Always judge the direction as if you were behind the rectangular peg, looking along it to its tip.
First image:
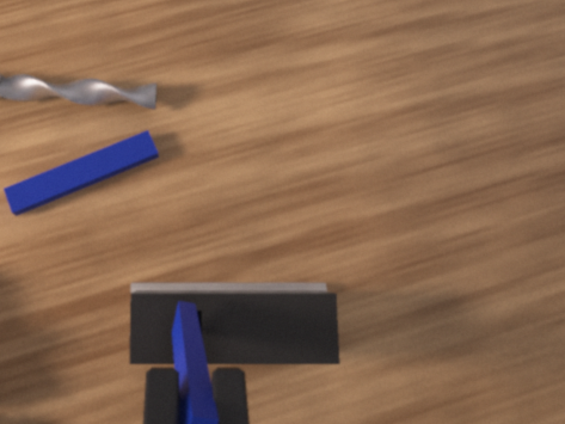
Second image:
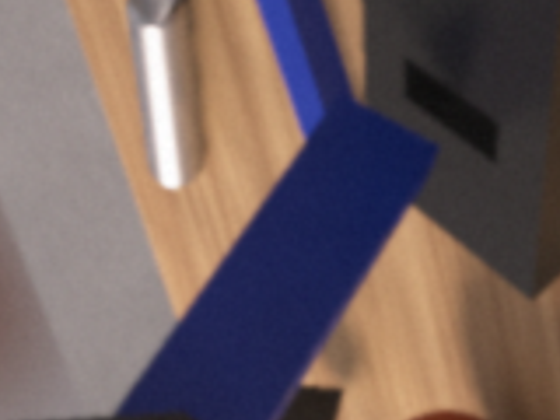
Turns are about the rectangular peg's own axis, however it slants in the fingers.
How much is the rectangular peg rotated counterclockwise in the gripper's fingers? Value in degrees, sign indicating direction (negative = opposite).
-11
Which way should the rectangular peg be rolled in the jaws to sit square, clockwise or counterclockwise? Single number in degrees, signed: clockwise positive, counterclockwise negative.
-11
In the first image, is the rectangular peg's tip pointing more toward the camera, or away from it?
Away
